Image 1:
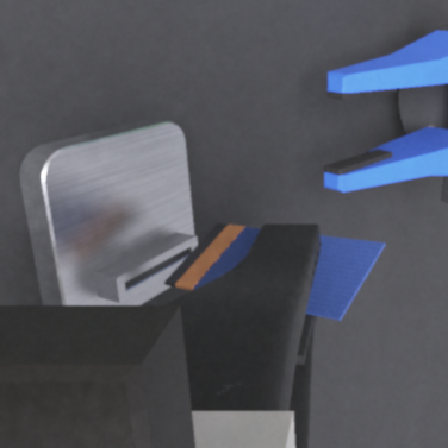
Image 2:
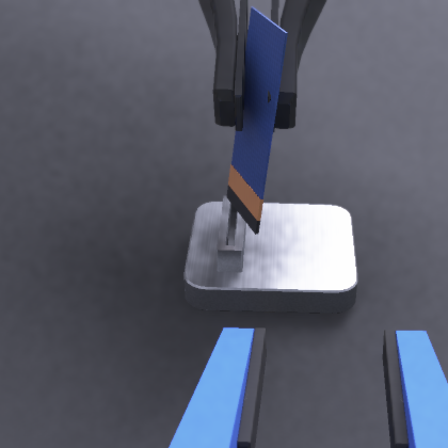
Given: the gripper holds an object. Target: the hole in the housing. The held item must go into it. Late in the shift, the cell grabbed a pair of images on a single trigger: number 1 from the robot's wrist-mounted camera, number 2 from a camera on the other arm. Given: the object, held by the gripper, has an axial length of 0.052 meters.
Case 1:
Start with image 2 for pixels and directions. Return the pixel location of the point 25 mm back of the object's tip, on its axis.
(254, 127)
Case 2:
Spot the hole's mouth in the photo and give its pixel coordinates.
(232, 221)
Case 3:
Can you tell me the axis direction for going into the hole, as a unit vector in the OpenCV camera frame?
[-0.08, 0.81, 0.58]
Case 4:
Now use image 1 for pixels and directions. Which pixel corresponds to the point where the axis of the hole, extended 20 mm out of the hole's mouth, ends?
(224, 282)
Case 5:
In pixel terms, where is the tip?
(192, 252)
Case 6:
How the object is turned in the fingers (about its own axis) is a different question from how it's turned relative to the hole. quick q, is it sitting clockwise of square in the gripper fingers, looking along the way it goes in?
no
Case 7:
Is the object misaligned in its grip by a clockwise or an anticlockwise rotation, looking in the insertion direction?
Anticlockwise
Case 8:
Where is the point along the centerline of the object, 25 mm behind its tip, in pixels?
(266, 264)
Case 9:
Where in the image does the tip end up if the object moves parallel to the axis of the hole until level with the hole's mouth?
(175, 248)
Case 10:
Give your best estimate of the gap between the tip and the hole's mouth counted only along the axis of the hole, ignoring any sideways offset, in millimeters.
5.8 mm
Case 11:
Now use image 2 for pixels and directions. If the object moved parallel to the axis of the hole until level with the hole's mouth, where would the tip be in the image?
(241, 233)
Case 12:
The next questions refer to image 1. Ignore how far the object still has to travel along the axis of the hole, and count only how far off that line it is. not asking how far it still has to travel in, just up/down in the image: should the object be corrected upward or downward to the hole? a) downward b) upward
a
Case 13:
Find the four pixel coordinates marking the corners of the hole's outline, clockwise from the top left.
(125, 283), (191, 247), (192, 253), (126, 290)
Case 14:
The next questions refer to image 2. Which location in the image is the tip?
(242, 215)
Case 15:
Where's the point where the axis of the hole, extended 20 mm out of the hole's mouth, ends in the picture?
(232, 157)
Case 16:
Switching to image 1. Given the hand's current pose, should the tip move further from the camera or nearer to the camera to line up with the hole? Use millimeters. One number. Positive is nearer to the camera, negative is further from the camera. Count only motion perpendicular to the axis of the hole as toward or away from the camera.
3.1
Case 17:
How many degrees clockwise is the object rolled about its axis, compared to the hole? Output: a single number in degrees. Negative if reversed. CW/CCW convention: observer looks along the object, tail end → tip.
-23
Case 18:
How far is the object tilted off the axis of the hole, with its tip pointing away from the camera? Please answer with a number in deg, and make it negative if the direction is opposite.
9
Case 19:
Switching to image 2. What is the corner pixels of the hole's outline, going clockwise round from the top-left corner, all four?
(231, 200), (238, 200), (233, 245), (226, 244)
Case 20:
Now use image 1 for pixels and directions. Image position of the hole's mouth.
(161, 267)
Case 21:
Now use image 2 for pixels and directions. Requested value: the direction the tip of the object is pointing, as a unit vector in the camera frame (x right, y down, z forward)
[-0.18, 0.86, 0.47]
